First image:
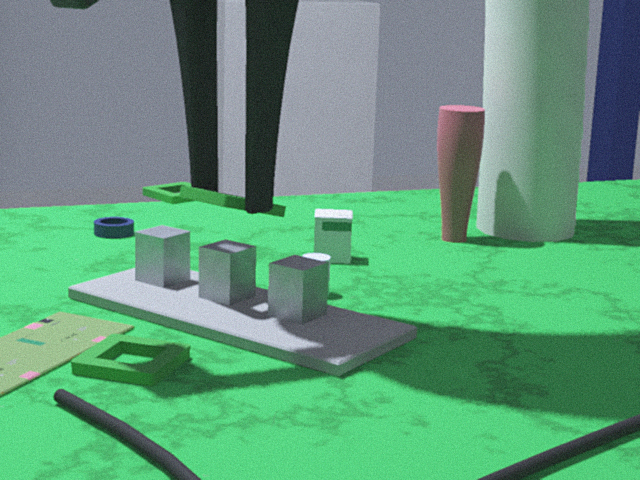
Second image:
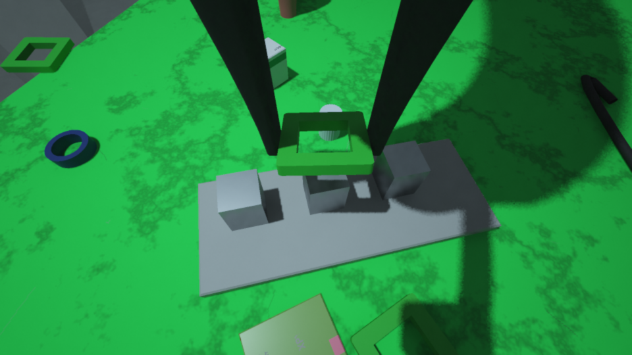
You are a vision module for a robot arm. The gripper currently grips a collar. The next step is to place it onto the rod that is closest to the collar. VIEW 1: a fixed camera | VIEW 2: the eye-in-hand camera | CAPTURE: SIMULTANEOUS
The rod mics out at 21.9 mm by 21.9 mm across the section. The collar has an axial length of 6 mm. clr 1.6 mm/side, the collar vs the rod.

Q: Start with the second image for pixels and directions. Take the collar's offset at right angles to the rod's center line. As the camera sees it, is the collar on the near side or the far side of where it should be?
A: the far side
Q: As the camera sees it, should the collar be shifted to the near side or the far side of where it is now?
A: the near side
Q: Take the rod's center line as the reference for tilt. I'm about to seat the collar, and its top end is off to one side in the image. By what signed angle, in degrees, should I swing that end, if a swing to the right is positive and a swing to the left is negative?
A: 4°
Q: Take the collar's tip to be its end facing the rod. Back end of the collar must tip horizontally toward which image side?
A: Right
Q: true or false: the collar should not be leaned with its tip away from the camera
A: false
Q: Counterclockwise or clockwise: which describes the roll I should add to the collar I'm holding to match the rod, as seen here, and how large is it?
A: Counterclockwise, 13°.
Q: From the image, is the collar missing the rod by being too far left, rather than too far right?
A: Yes
